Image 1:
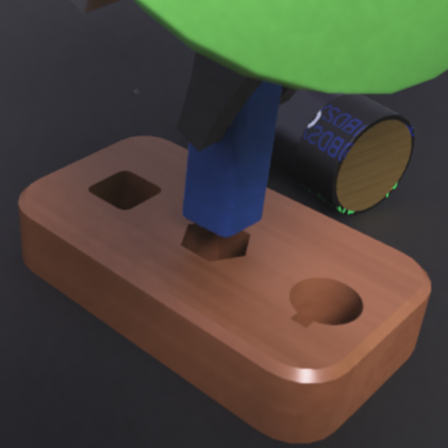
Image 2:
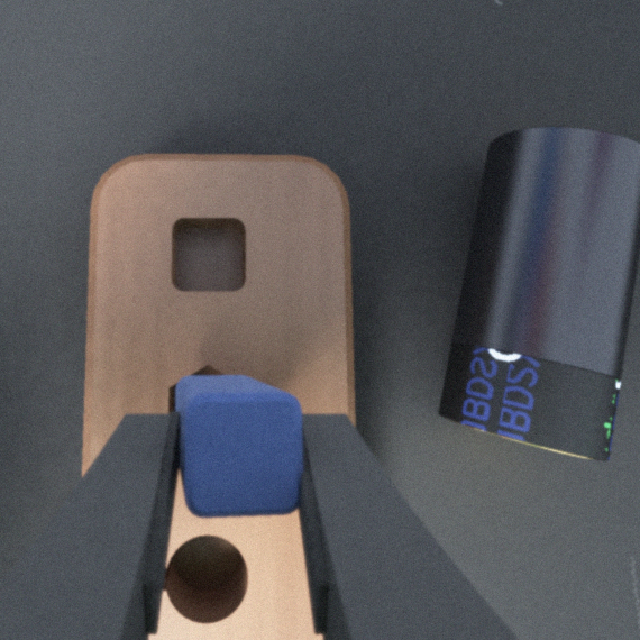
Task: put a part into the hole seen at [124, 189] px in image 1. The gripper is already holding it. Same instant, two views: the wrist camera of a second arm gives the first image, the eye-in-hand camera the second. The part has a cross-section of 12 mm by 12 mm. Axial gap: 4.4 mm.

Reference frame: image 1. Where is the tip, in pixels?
(221, 219)

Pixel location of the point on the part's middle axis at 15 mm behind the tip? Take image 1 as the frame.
(230, 148)

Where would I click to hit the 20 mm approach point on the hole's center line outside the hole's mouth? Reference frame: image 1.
(125, 104)

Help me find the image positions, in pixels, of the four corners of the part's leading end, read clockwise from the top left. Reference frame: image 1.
(183, 217), (217, 200), (259, 220), (225, 239)

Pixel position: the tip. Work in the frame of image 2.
(214, 415)

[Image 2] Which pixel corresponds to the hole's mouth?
(208, 254)

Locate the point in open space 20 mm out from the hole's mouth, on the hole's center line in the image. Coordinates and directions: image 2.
(208, 237)

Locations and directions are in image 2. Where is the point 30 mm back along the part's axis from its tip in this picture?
(241, 449)

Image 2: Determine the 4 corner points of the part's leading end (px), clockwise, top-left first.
(181, 380), (248, 380), (248, 449), (180, 451)

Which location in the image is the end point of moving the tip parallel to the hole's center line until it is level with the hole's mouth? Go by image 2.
(214, 411)

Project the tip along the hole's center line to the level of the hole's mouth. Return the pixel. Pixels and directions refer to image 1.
(219, 237)

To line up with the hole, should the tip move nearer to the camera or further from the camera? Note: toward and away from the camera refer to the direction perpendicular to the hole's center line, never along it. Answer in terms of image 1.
Further

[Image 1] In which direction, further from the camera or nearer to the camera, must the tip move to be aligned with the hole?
Further

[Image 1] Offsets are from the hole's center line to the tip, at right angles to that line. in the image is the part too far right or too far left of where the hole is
too far right

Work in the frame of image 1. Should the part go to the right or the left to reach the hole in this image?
The left

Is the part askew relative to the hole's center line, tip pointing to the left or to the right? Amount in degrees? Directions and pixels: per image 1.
Left, 2.1°

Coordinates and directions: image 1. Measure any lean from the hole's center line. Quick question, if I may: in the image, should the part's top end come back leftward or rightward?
It should come back 2.1° leftward.

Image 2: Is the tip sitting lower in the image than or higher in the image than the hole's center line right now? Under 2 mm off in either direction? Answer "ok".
Lower

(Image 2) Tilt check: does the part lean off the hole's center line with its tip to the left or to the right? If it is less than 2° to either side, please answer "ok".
Left
